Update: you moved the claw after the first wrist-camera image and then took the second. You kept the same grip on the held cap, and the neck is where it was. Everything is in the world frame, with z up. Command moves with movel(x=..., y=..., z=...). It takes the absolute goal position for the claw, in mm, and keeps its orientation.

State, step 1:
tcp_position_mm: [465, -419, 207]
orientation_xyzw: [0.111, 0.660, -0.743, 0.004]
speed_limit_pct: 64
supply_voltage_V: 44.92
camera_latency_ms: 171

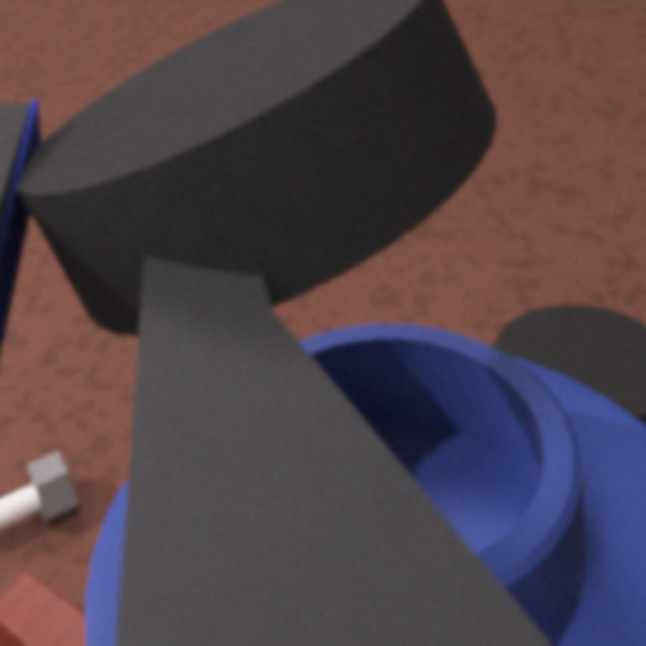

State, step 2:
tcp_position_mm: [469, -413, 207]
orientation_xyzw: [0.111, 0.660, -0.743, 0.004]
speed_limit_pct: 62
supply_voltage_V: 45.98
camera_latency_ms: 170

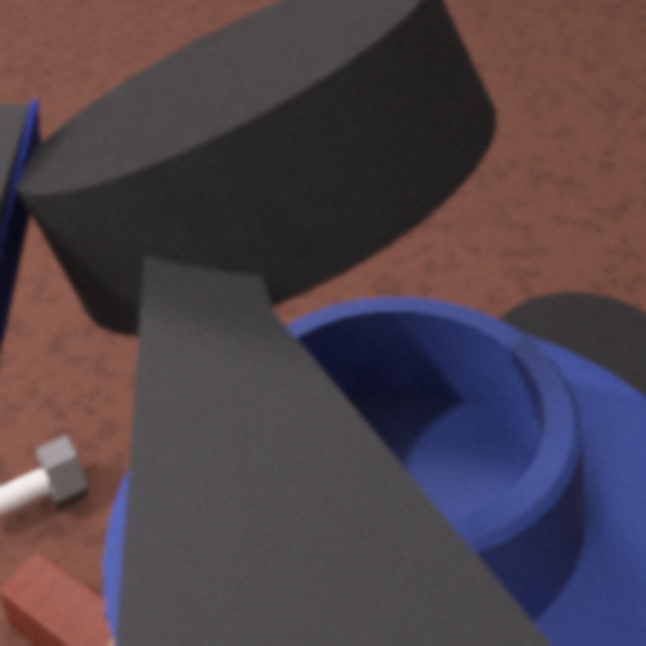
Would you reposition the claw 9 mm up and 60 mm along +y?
movel(x=469, y=-353, z=216)
